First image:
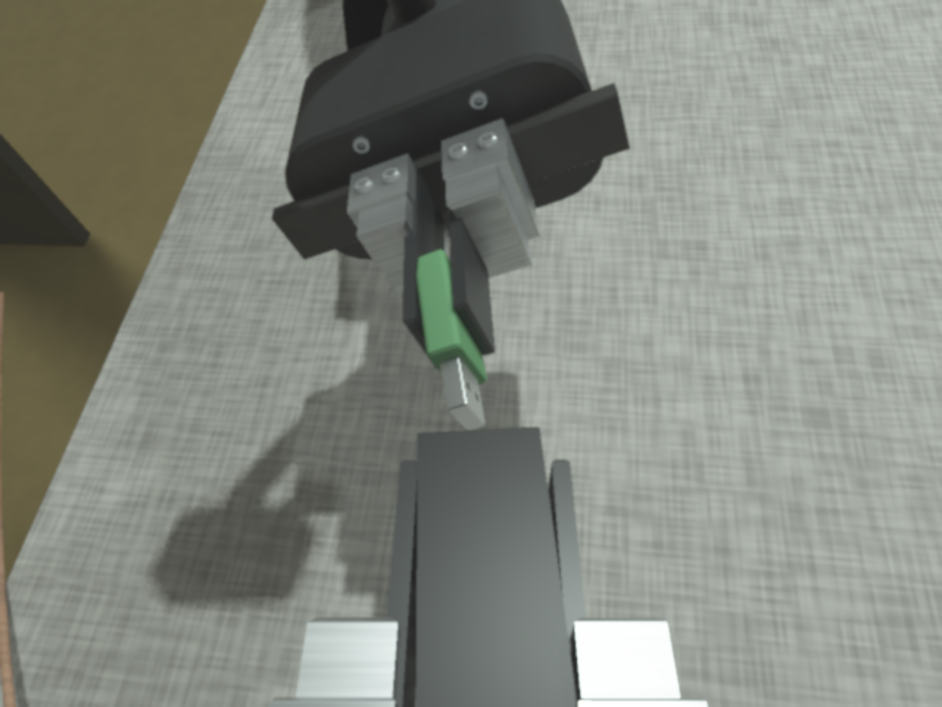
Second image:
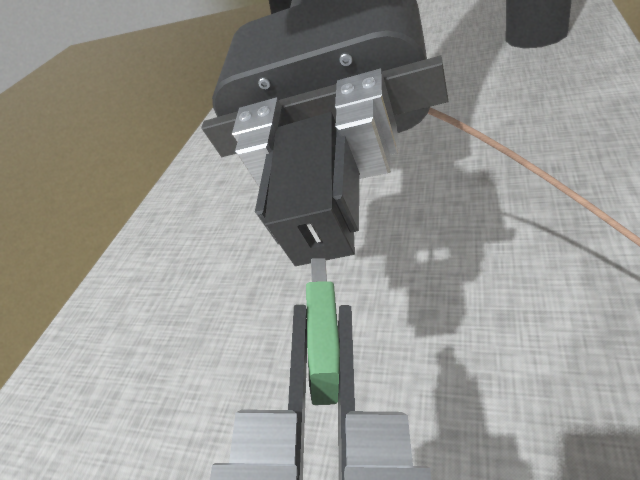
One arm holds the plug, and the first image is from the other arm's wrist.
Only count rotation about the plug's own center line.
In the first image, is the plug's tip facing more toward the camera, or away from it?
Toward

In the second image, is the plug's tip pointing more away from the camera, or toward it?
Away
